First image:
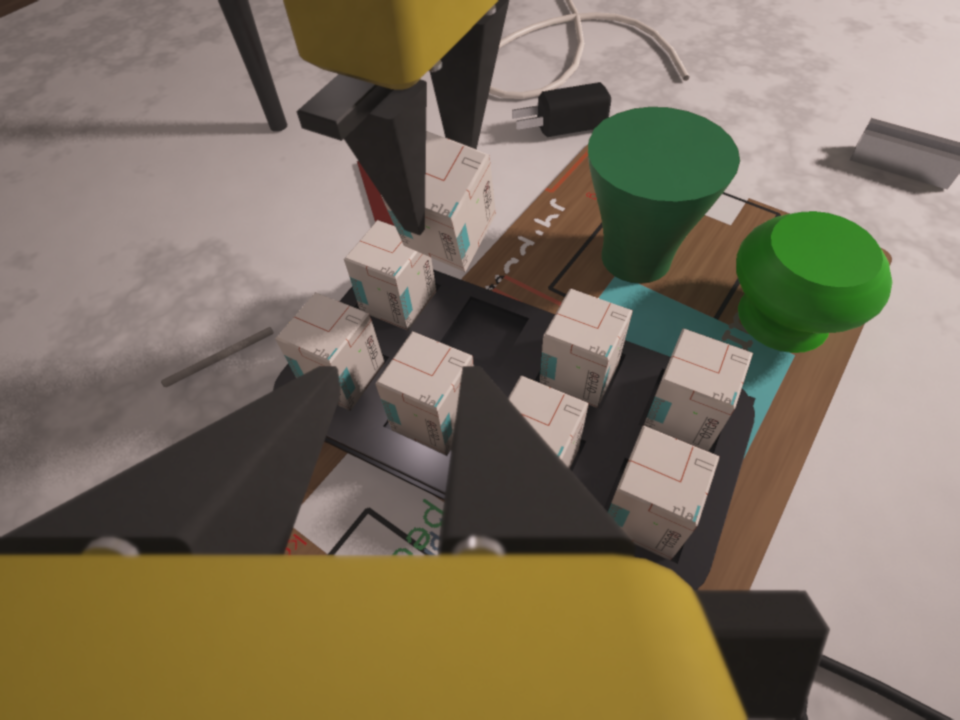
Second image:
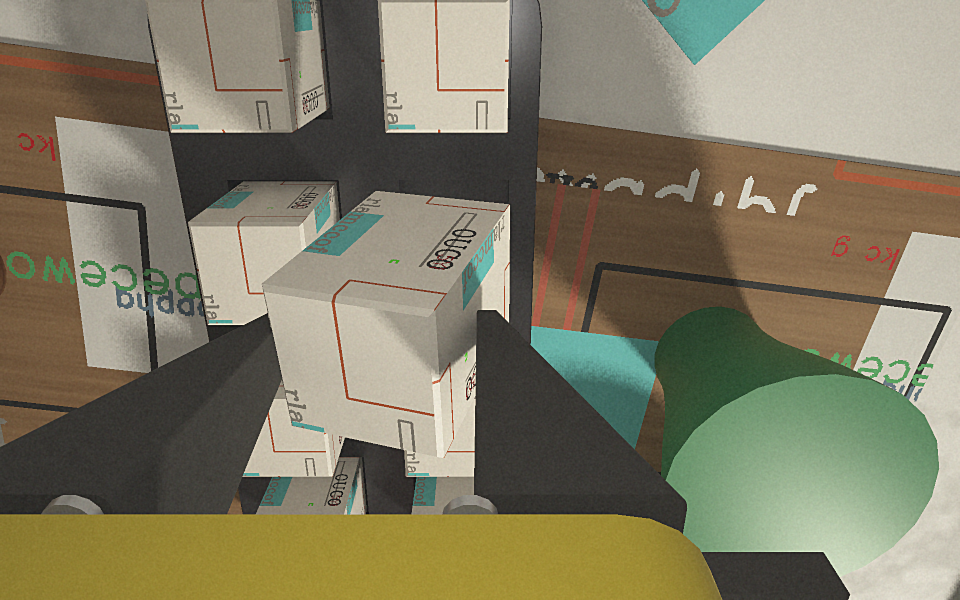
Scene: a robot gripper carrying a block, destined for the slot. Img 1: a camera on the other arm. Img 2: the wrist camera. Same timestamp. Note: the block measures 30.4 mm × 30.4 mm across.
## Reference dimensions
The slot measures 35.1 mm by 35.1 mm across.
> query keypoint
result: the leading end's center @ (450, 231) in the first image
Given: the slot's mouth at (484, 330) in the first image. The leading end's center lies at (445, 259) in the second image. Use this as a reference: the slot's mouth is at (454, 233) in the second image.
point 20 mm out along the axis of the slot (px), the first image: (483, 306)
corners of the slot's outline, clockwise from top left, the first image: (470, 296), (529, 318), (499, 368), (438, 343)
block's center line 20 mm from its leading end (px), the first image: (443, 207)
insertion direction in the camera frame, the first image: [0.03, 0.56, 0.83]
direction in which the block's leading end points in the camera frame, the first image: [0.07, 0.28, 0.96]
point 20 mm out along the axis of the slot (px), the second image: (451, 254)
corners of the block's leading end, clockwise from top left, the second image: (381, 193), (506, 206), (506, 321), (392, 304)
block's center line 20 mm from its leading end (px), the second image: (411, 302)
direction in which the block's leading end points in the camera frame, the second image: [0.30, -0.49, 0.82]
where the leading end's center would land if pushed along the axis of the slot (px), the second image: (455, 187)
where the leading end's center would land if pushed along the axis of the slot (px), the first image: (460, 319)
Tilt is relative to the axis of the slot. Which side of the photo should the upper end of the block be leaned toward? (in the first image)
The right.
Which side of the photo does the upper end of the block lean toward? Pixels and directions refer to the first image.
The left.
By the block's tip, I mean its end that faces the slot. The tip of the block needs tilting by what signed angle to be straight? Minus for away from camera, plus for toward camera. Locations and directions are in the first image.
+18°
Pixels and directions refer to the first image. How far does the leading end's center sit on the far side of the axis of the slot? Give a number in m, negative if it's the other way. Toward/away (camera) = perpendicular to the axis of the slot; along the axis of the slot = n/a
0.008
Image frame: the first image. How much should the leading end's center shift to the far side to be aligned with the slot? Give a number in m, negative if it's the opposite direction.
-0.008
